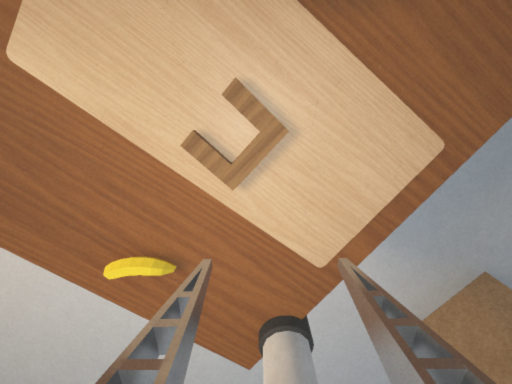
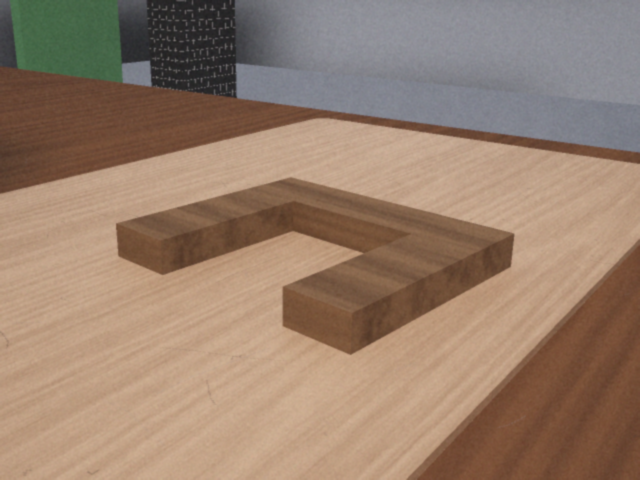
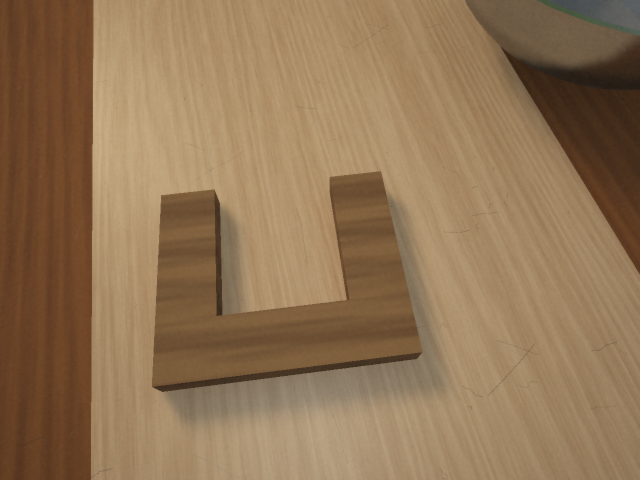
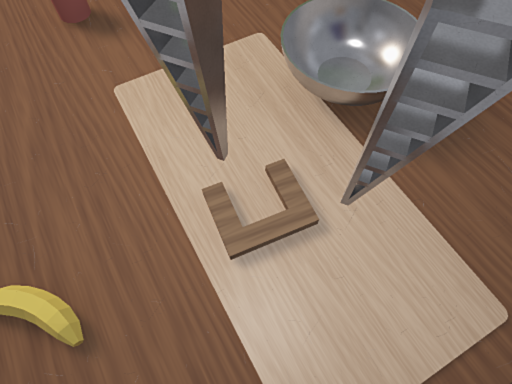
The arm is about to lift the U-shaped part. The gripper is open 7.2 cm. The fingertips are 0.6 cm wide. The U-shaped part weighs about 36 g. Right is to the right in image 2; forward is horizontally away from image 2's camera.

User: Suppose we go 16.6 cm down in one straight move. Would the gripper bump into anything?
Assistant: Yes
